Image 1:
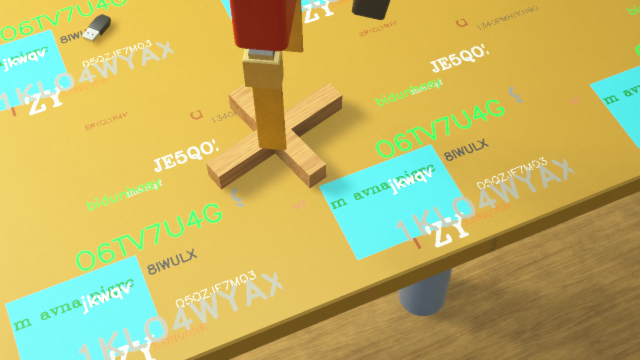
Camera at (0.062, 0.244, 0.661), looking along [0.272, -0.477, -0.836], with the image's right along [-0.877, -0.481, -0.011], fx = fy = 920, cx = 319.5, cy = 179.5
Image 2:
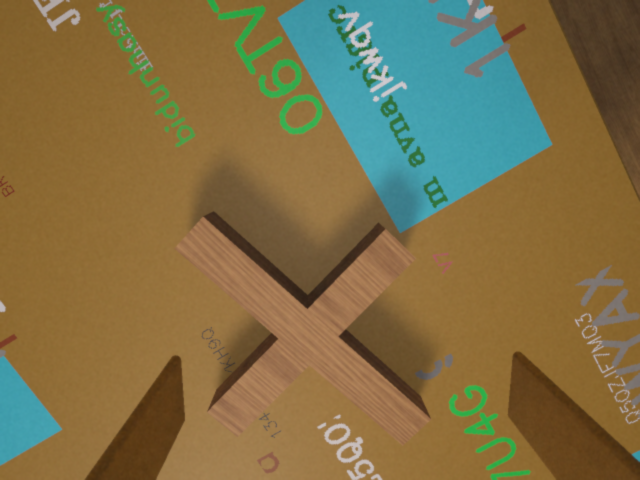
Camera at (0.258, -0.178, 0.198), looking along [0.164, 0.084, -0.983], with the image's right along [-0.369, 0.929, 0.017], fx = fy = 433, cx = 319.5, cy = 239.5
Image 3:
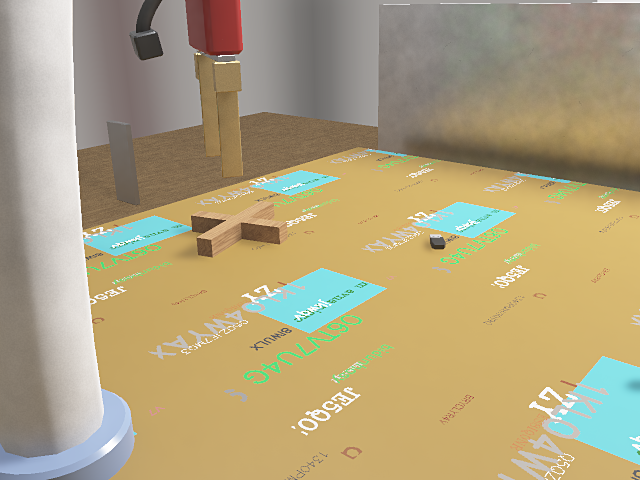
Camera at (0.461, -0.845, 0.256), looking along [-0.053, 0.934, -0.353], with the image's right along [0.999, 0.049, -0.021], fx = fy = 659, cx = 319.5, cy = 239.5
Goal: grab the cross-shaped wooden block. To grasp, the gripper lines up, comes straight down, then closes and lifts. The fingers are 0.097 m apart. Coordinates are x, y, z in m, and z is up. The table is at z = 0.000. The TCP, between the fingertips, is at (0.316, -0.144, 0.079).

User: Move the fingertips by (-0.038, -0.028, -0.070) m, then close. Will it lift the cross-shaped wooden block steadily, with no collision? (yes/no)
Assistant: no

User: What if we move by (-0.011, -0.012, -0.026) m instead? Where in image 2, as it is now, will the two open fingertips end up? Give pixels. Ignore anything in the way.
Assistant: (184, 310) and (460, 308)

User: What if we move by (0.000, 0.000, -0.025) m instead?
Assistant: (204, 351) and (477, 348)

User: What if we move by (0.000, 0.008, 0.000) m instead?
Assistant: (210, 397) and (533, 393)

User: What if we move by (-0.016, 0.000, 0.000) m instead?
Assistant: (201, 341) and (532, 338)
